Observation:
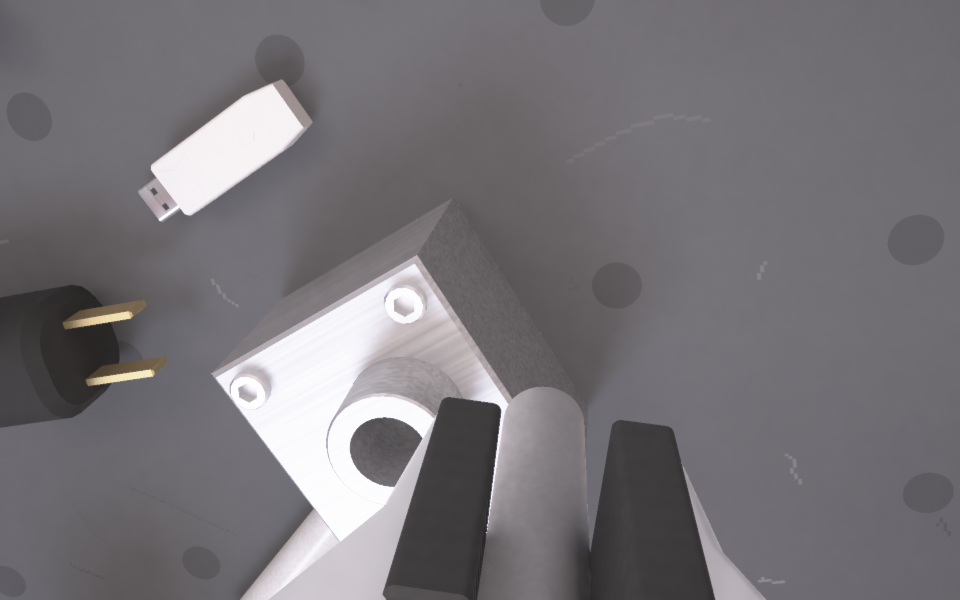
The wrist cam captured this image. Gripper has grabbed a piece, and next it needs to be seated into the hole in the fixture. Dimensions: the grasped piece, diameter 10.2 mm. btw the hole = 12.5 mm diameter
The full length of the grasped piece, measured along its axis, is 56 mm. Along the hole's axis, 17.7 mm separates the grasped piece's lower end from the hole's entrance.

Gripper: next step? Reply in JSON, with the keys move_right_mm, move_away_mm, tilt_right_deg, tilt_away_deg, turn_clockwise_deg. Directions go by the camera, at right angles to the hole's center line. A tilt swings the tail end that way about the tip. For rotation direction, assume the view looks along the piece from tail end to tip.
{"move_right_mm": -19.3, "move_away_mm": 23.0, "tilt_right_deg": -2, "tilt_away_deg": 3, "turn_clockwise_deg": 0}
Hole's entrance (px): [388, 452]
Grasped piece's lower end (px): [543, 423]
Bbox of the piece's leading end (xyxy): [503, 387, 583, 458]
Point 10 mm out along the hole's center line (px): [372, 488]
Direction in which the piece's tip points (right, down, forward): [0.10, -0.33, 0.94]
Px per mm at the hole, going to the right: 6.4
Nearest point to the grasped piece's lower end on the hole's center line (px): [358, 520]
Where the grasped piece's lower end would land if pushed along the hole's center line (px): [552, 363]
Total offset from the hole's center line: 30.1 mm
